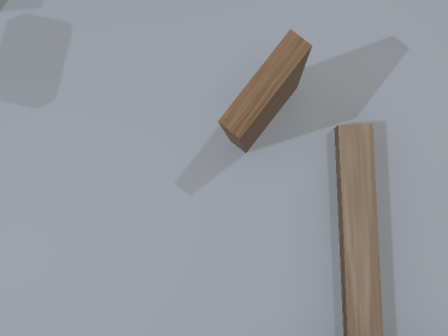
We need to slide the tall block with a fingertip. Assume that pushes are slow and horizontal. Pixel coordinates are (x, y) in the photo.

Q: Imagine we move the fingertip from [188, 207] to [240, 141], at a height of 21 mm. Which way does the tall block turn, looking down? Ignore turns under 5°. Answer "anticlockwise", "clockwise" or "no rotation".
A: no rotation
